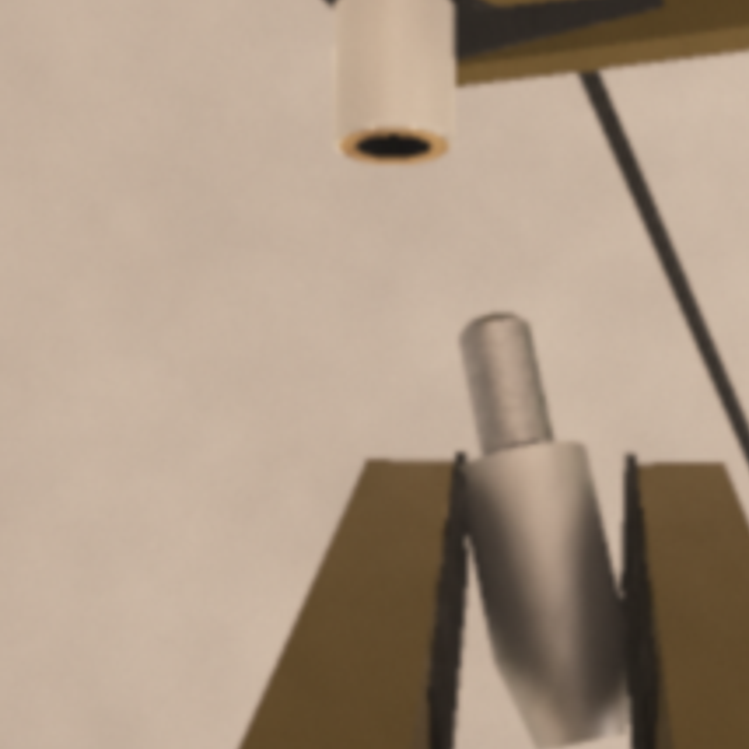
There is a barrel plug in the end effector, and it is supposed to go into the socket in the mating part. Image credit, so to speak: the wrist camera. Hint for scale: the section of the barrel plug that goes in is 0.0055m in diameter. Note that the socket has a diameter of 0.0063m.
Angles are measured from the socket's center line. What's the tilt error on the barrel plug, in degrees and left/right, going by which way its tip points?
9° left

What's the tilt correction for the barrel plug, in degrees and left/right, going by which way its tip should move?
9° right

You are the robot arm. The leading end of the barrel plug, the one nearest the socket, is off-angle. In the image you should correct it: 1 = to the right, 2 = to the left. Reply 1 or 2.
1

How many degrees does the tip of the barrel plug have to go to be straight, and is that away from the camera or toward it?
4°, toward the camera

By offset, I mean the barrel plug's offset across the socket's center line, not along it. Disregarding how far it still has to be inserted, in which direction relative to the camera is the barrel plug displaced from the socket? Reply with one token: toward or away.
toward

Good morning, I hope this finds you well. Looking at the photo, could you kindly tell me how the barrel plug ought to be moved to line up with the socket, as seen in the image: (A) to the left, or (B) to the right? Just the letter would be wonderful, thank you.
A

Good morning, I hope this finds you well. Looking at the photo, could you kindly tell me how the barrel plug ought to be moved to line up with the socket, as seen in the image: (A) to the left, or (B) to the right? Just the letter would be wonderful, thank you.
A

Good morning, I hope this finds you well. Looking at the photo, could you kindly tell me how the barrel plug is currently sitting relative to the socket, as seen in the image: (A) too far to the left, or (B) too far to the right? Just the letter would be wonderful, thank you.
B
